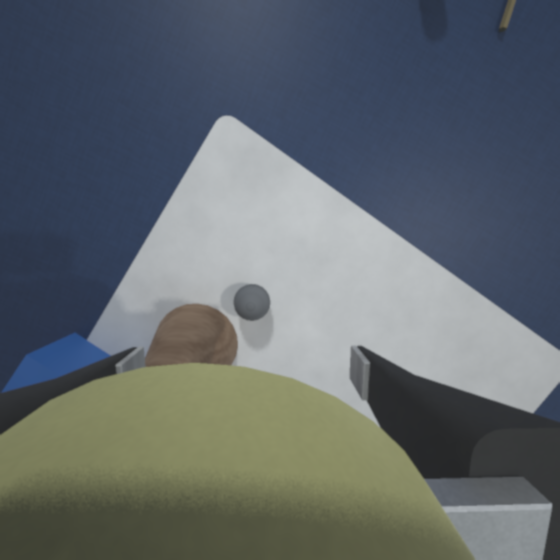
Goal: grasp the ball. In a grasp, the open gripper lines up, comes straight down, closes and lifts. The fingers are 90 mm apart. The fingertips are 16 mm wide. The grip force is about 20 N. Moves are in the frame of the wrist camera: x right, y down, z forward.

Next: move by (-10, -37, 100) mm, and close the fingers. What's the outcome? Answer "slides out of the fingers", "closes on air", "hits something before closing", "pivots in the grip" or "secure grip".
slides out of the fingers

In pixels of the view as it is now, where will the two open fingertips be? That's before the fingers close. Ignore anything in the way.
(197, 279) and (305, 279)

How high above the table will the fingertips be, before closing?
18 mm

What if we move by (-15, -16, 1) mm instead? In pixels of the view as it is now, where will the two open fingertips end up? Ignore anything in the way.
(111, 325) and (315, 324)

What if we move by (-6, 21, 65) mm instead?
(185, 362) and (315, 361)

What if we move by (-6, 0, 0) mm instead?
(132, 363) and (337, 361)

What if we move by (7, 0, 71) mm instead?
(207, 330) and (332, 330)
